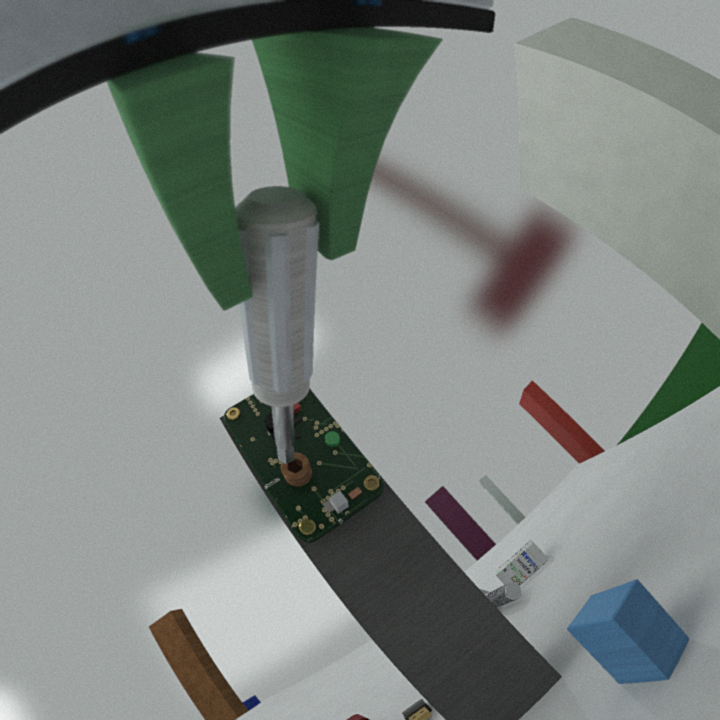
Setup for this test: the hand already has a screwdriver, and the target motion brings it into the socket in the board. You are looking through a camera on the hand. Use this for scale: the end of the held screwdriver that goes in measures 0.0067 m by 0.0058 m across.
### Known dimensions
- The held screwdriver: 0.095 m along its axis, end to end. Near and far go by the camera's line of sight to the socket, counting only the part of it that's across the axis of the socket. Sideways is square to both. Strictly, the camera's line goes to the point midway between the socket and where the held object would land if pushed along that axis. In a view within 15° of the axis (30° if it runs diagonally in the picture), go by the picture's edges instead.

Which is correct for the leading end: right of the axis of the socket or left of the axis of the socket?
left
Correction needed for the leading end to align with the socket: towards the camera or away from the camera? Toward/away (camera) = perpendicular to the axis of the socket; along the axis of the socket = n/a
away
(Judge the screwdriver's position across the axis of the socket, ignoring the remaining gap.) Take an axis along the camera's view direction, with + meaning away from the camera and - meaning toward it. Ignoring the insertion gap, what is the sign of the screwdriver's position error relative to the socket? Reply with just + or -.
-
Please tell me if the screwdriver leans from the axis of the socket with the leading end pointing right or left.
left
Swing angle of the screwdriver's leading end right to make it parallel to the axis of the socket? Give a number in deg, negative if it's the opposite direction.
9
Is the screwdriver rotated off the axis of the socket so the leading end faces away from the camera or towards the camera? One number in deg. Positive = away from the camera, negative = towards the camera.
-6
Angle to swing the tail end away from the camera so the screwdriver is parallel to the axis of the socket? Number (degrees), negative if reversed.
-6
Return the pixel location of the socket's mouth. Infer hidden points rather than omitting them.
[295, 465]
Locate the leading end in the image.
[286, 456]
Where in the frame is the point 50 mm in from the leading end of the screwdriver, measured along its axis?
[279, 357]
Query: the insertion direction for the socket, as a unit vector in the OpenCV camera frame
[-0.01, 0.59, 0.81]
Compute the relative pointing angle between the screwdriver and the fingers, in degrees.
11°
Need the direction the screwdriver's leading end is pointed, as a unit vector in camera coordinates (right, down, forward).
[-0.11, 0.72, 0.69]
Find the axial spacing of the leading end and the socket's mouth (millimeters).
15 mm
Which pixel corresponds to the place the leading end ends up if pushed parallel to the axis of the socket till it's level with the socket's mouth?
[292, 470]
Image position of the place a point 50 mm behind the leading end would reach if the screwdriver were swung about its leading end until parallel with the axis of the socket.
[256, 382]
